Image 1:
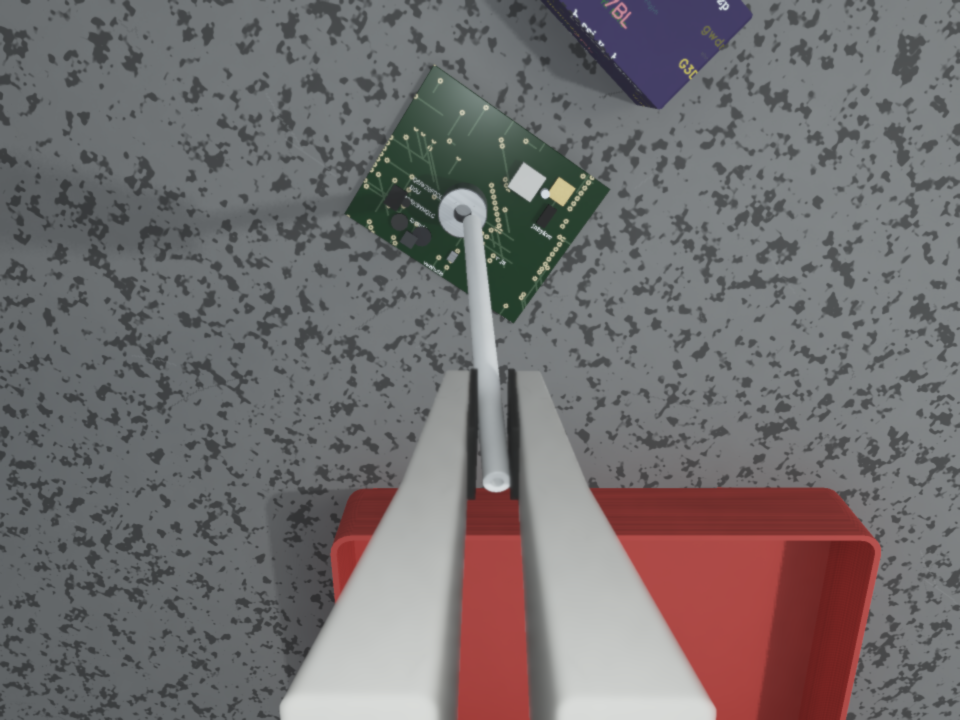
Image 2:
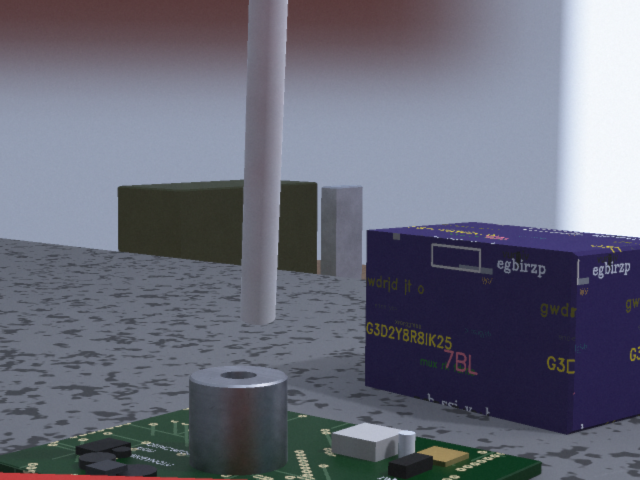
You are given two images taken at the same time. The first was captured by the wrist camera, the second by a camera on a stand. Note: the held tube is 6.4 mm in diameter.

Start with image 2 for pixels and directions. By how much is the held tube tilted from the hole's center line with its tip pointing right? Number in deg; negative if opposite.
-1
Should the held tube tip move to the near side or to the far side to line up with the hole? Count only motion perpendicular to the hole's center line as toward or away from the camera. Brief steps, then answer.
Tip at (257, 316), hole at (238, 375)
Gap along the axis ≈ 11.3 mm
Pushed straight in, it lands at (257, 377)
Its miss has a component of 2.1 px to the near side
Scale that way ≈ 1.12 px/mm
Offset = 2.1 / 1.12 = 1.9 mm
So: Far side
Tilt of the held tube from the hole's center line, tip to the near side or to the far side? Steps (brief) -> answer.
If it were straight, the held tube would be seen about 81° from end-on
It's seen about 64° from end-on
Its back end leans 81 - 64 = 17° to the near side, so its tip points to the far side
So: Far side
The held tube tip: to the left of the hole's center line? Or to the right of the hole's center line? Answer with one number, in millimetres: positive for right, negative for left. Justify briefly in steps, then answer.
Tip at (257, 316), hole at (238, 375)
Gap along the axis ≈ 11.3 mm
Pushed straight in, it lands at (257, 377)
Its miss has a component of 19.1 px right
Scale that way ≈ 5.4 px/mm
Offset = 19.1 / 5.4 = 3.5 mm
So: 3.5
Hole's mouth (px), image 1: (462, 213)
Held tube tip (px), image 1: (471, 222)
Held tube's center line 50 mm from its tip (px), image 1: (479, 298)
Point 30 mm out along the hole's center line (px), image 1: (459, 229)
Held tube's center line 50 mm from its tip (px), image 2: (266, 50)
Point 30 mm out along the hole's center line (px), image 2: (238, 214)
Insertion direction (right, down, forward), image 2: [-0.01, 0.99, 0.11]
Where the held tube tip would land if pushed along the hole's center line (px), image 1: (472, 217)
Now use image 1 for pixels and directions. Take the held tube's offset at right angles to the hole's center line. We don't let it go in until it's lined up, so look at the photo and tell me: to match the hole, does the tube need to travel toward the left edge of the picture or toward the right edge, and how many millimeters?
Toward the left edge, 3.8 mm
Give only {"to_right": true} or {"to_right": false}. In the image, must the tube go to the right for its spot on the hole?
{"to_right": false}
